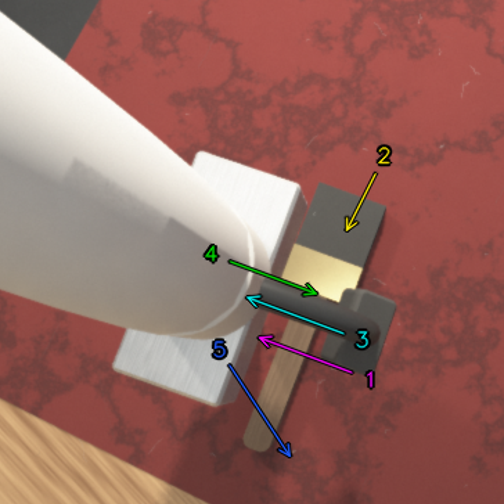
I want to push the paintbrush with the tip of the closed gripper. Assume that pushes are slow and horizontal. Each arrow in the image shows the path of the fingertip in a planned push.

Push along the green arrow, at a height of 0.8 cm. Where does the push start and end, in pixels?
From [229, 261] to [315, 293]

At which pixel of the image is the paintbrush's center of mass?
[315, 293]

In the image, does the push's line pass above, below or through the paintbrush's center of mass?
Through it

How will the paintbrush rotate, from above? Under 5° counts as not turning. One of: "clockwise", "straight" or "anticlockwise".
straight
